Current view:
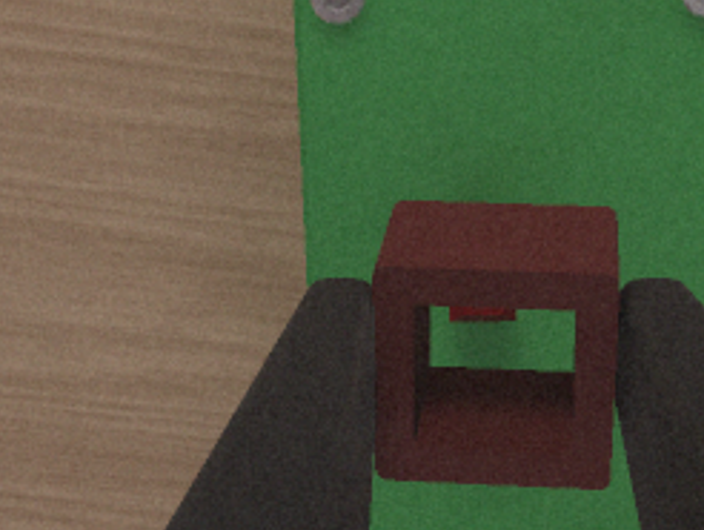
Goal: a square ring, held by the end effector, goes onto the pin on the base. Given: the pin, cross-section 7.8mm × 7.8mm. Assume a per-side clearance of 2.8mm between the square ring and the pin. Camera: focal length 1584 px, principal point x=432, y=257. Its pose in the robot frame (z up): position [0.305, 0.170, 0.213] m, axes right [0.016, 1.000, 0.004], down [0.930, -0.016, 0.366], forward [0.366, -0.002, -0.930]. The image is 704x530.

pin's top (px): x=483, y=295
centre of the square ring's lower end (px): x=502, y=304
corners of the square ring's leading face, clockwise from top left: x=392, y=198, x=617, y=205, x=608, y=405, x=395, y=396
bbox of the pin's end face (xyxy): [463, 276, 504, 315]
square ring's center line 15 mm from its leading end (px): x=493, y=379
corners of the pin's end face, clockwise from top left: x=463, y=277, x=504, y=276, x=504, y=314, x=463, y=315
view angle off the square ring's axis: 25°
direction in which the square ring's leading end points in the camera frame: [0.09, -0.40, 0.91]
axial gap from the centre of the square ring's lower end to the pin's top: 31.1 mm
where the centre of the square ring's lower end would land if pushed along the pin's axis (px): x=490, y=193
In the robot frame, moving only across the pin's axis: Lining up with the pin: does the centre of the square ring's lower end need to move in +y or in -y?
-y
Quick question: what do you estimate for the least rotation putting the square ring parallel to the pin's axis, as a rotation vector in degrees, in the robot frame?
[-6, -2, 0]
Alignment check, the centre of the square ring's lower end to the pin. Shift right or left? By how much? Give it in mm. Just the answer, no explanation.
left, 1.9 mm
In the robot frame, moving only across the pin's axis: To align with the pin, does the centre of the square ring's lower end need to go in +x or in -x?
+x
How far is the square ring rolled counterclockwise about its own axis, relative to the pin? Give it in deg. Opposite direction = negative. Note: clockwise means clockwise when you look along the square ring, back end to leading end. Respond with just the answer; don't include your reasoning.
-1
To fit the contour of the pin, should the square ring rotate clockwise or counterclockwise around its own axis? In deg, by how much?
counterclockwise, 1°
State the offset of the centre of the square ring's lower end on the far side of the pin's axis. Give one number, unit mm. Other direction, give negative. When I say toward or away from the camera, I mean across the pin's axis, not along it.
-12.2
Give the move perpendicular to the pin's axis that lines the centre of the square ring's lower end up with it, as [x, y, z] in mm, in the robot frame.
[12.3, -0.8, 0.0]
